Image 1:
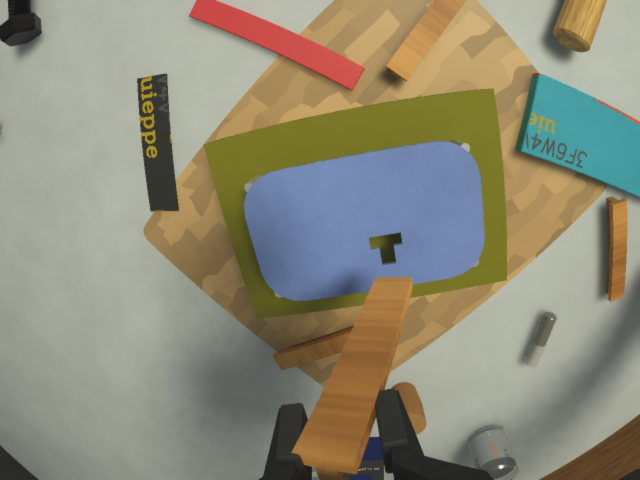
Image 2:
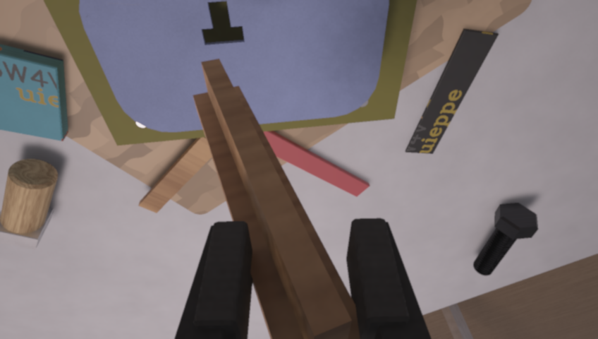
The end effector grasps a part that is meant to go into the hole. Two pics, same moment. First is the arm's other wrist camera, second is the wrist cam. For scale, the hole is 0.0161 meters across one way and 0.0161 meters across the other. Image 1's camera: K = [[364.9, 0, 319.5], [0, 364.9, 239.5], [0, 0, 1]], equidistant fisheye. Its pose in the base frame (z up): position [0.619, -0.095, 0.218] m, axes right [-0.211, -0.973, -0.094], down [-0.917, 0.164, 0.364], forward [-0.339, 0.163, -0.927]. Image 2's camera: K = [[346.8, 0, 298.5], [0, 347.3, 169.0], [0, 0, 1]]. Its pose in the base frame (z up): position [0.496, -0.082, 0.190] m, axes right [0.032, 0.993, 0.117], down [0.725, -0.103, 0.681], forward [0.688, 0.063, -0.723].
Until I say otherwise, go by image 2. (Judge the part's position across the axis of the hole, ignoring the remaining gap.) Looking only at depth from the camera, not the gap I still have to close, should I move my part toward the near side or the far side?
Toward the near side.
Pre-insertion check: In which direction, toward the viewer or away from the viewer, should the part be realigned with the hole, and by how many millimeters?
Toward the viewer, 0.7 mm
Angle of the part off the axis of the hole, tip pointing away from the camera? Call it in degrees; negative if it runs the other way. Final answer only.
4
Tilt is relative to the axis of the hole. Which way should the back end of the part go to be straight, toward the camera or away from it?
Away from the camera, by 4°.
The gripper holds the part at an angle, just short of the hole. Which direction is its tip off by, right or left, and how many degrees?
Left, 14 degrees
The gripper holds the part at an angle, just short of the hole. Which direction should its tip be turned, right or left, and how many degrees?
Right, 14 degrees
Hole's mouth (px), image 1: [387, 249]
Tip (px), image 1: [395, 293]
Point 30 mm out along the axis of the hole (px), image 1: [392, 277]
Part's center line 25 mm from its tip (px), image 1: [382, 331]
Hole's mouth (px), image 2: [221, 23]
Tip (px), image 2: [214, 82]
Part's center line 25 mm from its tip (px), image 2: [234, 129]
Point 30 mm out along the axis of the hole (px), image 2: [216, 58]
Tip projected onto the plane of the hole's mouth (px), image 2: [221, 25]
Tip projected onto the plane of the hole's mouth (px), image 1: [387, 248]
